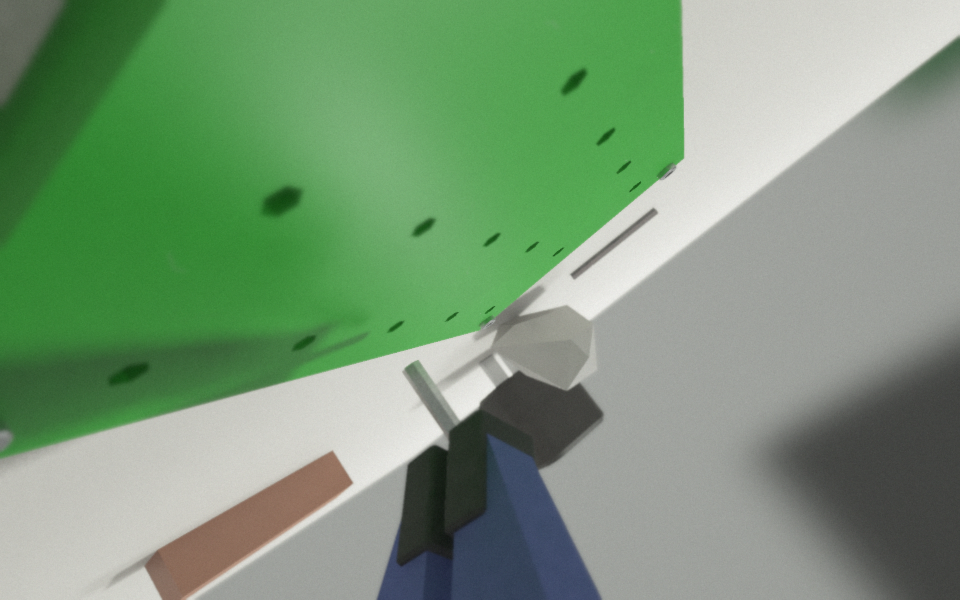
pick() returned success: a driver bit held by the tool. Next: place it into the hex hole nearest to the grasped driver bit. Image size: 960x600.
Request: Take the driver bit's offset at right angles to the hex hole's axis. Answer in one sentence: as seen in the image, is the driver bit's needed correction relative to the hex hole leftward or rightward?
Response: Its needed correction is rightward.
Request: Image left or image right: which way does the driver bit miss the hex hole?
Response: Image left
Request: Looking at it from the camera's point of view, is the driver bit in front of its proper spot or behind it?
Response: front
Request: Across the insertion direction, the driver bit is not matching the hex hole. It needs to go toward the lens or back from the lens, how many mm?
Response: Back from the lens, 3 mm.
